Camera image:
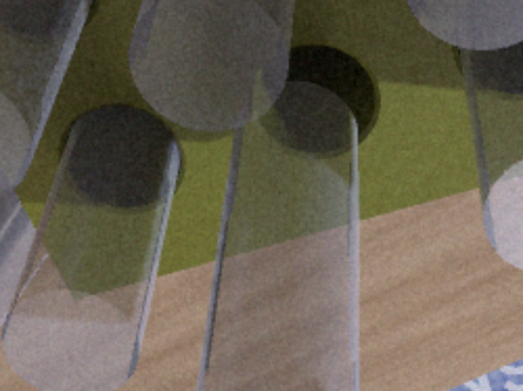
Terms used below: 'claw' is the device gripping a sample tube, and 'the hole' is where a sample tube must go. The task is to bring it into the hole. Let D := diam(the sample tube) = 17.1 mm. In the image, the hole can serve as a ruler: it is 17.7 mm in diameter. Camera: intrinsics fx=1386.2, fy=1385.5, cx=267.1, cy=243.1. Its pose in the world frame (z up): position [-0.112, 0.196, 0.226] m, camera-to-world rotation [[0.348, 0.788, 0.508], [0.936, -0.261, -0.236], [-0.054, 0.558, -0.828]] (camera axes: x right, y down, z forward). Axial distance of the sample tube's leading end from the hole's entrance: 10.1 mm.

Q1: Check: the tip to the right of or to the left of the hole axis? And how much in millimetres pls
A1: Left, 2.3 mm

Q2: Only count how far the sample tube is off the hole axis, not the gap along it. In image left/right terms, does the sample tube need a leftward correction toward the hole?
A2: No

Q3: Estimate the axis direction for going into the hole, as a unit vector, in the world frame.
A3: [0.00, 0.00, -1.00]

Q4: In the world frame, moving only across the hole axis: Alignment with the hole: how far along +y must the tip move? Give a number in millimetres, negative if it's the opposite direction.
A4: 1.9

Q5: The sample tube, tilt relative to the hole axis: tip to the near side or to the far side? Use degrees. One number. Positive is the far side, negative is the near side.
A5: 0

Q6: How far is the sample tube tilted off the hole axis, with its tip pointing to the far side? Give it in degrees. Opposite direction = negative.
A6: 0

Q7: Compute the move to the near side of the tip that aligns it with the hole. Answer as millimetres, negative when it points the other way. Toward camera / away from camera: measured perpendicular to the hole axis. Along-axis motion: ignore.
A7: -0.5

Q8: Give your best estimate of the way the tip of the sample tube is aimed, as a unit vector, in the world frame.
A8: [0.00, 0.00, -1.00]

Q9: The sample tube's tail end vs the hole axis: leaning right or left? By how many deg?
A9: 0 degrees
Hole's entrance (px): [314, 102]
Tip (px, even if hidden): [296, 132]
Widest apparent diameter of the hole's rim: 122 px
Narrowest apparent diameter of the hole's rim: 108 px
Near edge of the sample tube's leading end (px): [299, 83]
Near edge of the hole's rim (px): [318, 47]
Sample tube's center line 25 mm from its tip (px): [289, 232]
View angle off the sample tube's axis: 30 degrees
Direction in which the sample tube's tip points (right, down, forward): [0.05, -0.56, 0.83]
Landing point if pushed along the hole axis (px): [298, 98]
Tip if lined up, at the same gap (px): [312, 136]
